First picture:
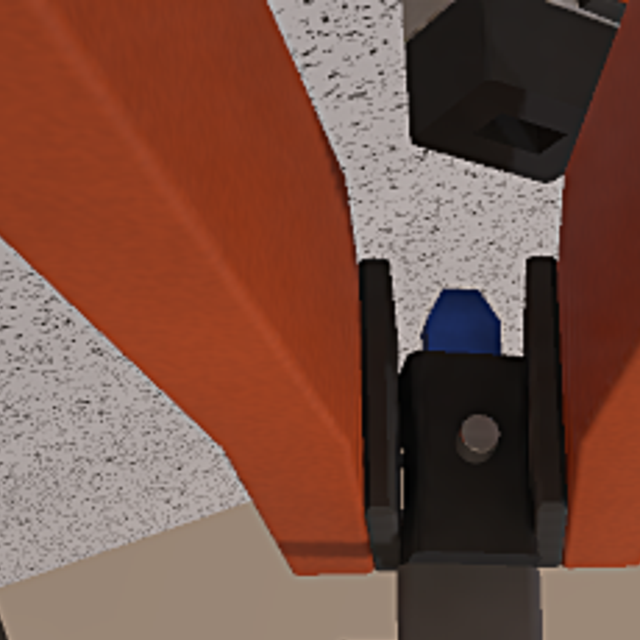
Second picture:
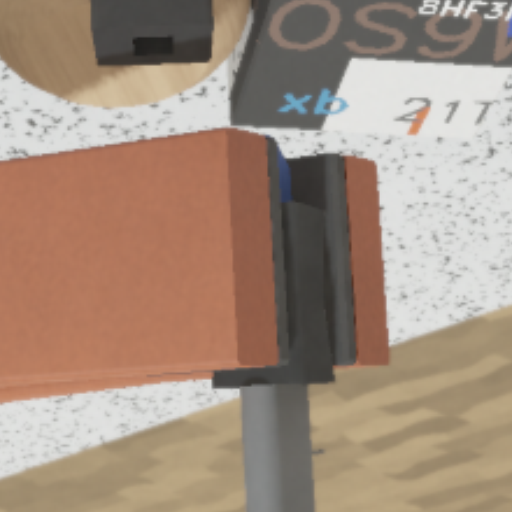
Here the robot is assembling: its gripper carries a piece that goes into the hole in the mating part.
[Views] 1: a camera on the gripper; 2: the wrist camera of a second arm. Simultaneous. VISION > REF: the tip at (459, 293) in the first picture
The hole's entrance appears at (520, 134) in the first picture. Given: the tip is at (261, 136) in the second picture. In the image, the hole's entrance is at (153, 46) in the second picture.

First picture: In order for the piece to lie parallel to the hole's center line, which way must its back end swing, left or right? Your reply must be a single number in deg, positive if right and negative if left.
1.8
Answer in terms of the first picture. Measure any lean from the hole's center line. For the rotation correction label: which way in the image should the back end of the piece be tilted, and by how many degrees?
Right, 1.8°
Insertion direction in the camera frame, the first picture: [-0.08, -0.98, 0.21]
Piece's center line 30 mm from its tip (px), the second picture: (278, 458)
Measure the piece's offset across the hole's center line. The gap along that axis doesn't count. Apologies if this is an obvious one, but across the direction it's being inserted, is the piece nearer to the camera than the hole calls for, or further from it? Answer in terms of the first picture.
further
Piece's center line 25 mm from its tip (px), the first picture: (469, 590)
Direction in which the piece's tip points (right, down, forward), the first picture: [-0.05, -0.97, 0.23]
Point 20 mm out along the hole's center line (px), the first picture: (538, 376)
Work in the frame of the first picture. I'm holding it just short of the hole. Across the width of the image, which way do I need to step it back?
To the right.
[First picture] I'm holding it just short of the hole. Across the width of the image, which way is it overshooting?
To the left.
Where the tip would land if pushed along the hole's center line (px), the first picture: (452, 186)
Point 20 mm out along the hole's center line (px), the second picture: (162, 253)
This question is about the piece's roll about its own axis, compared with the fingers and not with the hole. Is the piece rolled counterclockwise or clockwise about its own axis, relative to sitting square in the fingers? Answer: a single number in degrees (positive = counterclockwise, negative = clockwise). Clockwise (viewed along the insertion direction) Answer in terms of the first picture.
-10.8
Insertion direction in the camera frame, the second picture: [-0.06, -0.97, 0.22]
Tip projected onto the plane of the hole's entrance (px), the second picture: (255, 41)
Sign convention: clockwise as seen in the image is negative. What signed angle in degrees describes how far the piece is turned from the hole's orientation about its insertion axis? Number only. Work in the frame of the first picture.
23.8
